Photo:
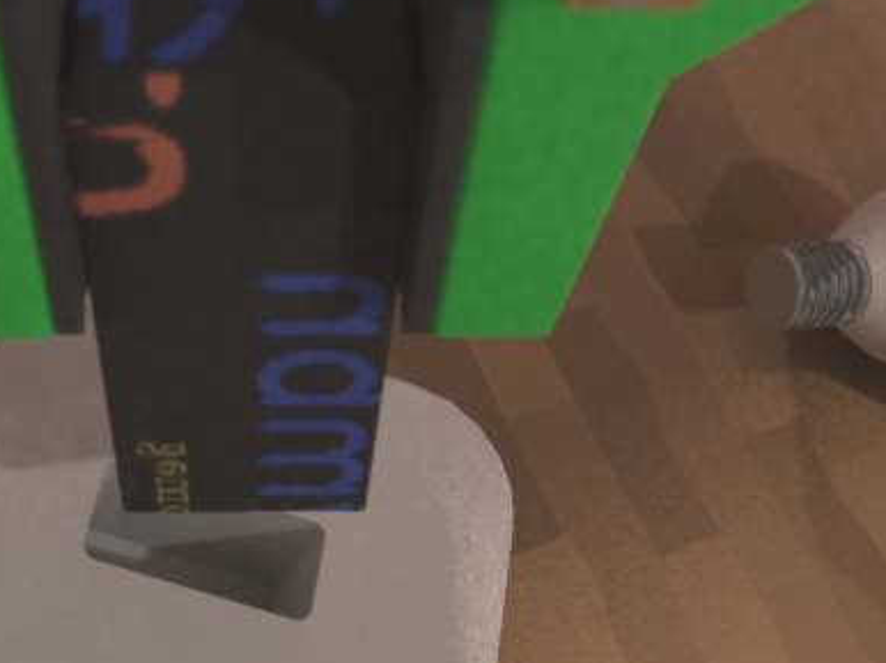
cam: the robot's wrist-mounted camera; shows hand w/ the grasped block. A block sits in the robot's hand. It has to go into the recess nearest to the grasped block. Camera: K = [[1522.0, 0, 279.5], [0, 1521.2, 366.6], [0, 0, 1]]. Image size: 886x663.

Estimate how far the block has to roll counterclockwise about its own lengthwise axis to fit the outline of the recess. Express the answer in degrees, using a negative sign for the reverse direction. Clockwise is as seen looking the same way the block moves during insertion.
-12
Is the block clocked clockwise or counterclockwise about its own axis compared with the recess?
Counterclockwise
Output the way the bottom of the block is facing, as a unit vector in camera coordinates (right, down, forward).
[-0.02, 0.52, 0.85]
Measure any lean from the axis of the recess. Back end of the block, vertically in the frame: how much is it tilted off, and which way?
3°, up
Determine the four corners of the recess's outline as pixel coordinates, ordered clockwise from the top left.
(107, 456), (327, 525), (308, 624), (79, 555)
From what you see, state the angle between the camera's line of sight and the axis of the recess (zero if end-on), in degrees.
26°
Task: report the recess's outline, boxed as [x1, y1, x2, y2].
[79, 456, 327, 624]
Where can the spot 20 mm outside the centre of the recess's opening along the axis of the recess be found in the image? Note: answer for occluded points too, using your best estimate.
(271, 446)
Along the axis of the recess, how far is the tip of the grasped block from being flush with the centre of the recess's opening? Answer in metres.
0.0130 m
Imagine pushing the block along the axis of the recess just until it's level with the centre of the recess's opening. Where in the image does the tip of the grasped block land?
(205, 530)
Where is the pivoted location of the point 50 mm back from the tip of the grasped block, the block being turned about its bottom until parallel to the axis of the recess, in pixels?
(491, 103)
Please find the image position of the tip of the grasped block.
(244, 471)
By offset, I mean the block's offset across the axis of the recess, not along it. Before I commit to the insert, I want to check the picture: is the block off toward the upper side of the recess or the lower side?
It's off toward the upper side in the picture.
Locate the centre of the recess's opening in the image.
(207, 540)
